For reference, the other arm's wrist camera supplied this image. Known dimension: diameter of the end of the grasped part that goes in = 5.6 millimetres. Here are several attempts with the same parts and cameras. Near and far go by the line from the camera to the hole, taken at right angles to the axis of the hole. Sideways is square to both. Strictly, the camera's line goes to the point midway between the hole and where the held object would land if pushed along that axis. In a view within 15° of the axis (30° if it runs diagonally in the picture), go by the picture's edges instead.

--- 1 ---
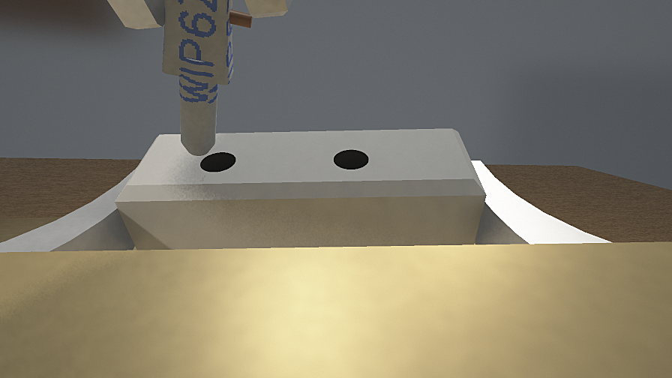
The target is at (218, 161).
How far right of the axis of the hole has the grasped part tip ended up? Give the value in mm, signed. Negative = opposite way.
-3
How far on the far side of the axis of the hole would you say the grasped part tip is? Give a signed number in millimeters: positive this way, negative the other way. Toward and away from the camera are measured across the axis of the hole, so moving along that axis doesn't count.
2
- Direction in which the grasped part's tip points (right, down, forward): [-0.23, 0.70, 0.68]

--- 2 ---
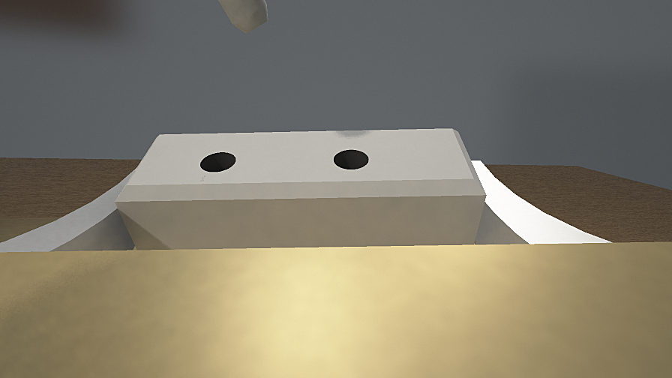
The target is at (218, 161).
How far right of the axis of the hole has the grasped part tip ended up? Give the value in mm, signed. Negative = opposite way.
10
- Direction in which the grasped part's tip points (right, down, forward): [0.46, 0.79, 0.41]

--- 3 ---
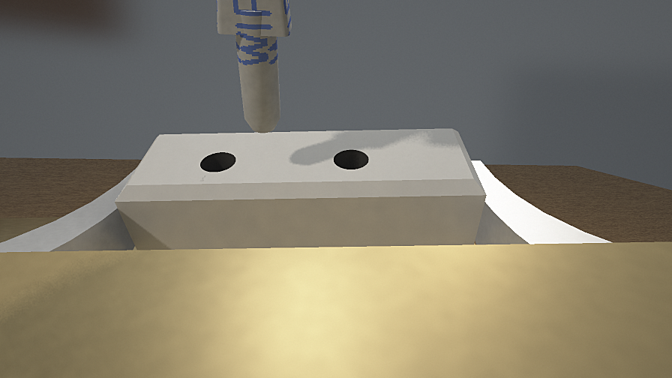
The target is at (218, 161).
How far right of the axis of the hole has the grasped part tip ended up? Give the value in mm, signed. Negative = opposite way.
8
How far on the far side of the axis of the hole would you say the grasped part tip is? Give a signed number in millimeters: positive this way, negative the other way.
-5
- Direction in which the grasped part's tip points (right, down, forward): [-0.04, 0.78, 0.63]

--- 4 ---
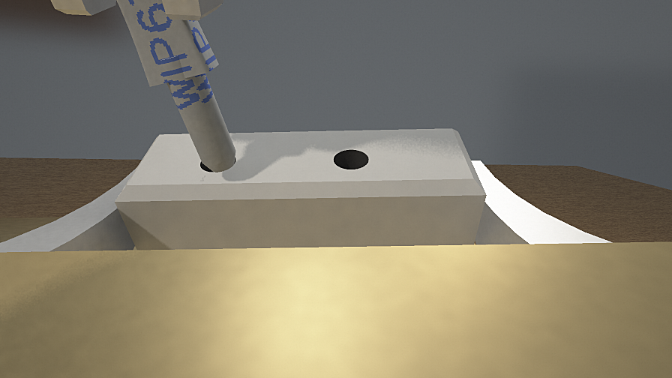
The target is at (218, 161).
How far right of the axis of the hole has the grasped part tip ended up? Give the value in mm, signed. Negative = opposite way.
1
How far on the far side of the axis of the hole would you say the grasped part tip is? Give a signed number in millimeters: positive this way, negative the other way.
-5
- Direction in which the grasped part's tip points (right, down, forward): [0.24, 0.85, 0.48]

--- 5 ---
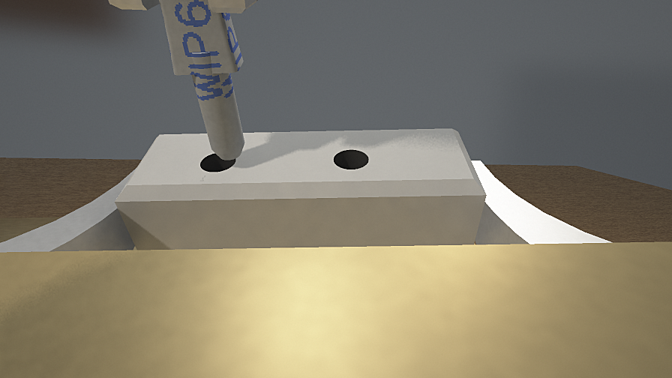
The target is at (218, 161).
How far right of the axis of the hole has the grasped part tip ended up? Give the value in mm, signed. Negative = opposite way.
2
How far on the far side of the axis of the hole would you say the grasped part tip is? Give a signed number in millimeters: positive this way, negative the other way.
-2
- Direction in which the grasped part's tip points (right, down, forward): [0.05, 0.80, 0.60]

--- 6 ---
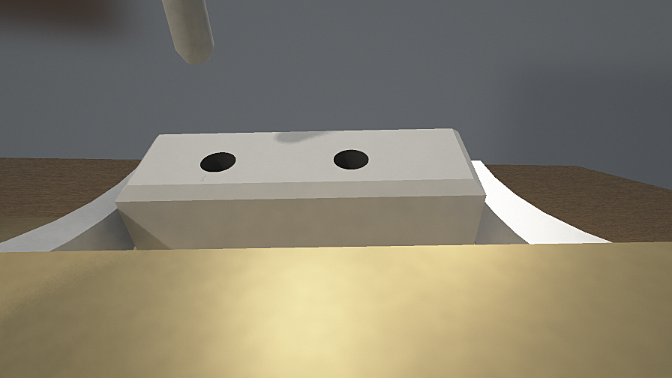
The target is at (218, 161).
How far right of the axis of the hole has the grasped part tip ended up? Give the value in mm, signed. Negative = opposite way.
1
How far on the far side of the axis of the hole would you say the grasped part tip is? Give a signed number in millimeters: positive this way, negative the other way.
1
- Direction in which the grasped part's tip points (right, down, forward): [0.02, 0.77, 0.64]

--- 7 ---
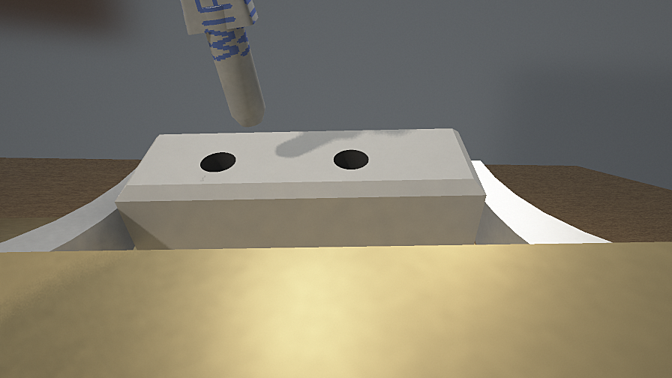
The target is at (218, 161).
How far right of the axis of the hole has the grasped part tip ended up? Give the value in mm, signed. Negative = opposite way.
7
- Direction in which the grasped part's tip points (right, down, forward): [0.14, 0.80, 0.58]

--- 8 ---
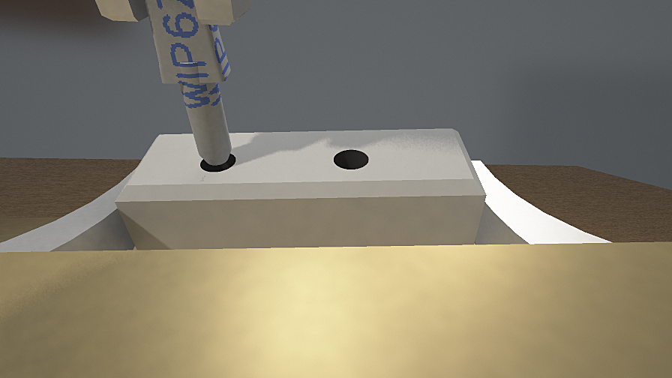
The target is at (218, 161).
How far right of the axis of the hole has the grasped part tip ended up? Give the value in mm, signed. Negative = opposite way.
0
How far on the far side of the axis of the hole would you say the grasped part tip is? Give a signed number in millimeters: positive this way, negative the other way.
0
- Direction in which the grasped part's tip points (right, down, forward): [0.02, 0.78, 0.62]
